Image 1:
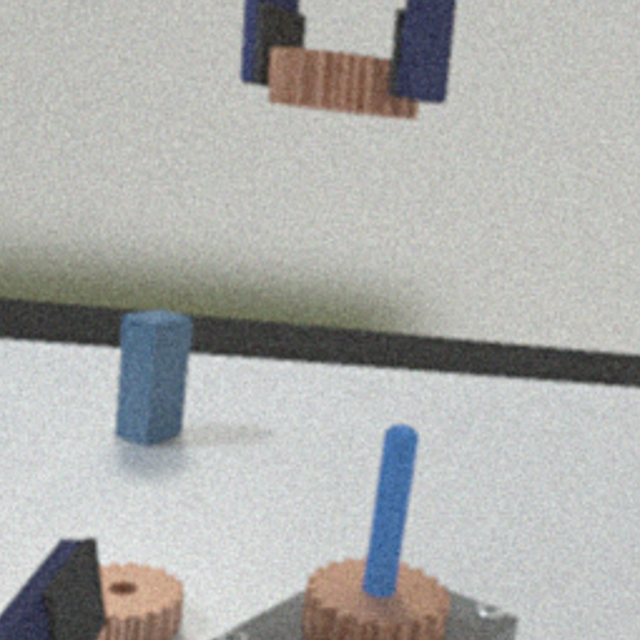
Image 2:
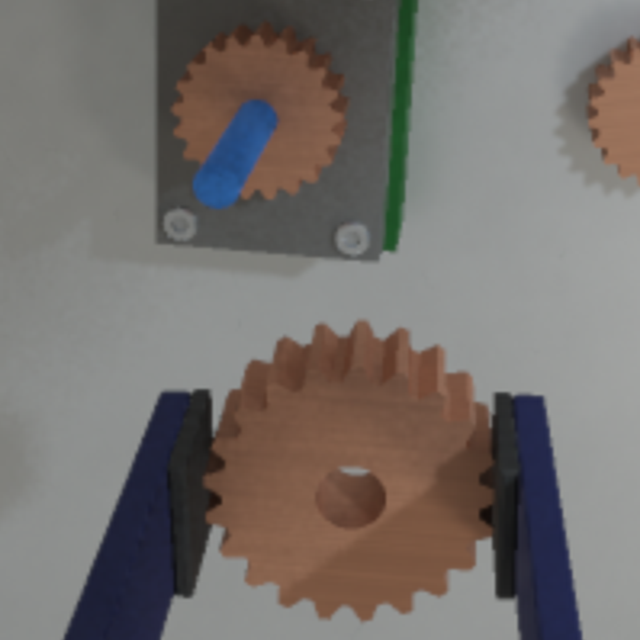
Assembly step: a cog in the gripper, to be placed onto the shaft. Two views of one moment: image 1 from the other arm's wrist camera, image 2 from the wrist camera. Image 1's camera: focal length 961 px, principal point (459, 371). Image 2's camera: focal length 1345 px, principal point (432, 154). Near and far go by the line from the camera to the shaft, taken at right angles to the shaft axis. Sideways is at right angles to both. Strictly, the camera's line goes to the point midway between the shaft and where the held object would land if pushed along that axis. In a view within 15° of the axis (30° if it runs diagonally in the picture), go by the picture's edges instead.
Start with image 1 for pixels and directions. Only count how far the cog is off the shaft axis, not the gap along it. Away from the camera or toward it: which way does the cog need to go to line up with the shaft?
toward
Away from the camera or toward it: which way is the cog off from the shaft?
away
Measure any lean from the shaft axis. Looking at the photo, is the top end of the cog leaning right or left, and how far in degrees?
Left, 3°
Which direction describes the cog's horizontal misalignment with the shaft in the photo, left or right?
Left
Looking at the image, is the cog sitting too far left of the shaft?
Yes
